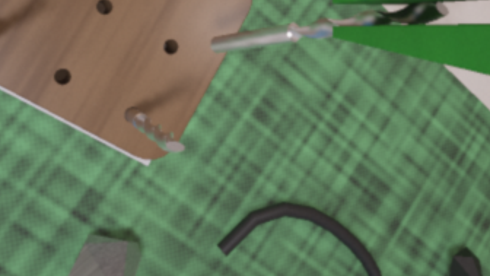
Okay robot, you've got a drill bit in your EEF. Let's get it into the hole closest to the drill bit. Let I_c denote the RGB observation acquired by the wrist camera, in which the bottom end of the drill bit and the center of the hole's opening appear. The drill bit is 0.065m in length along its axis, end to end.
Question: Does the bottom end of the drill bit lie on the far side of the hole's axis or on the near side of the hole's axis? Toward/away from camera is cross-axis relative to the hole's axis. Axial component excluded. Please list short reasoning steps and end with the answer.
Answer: Leading end at [215, 44], hole at [170, 46]
Gap along the axis ≈ 26.7 mm
Pushed straight in, it lands at [187, 43]
Its miss has a component of 15.8 px to the far side
Scale that way ≈ 2.97 px/mm
Offset = 15.8 / 2.97 = 5.3 mm
Answer: Far side
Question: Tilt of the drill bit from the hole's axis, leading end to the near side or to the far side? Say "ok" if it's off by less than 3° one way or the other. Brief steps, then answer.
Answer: If it were straight, the drill bit would be seen about 21° from end-on
It's seen about 41° from end-on
Its rear end leans 41 - 21 = 20° to the far side, so its leading end points to the near side
Answer: Near side
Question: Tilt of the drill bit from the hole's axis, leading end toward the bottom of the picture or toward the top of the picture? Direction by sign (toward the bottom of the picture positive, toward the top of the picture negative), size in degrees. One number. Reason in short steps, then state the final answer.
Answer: Leading end at [215, 44]
50 mm back along its center line: [373, 19]
If it were straight, that would be at [308, 51]
The difference has a component of 38.6 px toward the top of the picture
At about 5.07 px/mm, that's 38.6 / 5.07 = 7.6 mm
Its rear end leans asin(7.6 / 50) = 9° that way, so its leading end points toward the bottom of the picture
Answer: 9
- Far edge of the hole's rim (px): [178, 47]
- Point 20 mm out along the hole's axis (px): [189, 48]
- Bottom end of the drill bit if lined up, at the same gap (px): [197, 49]
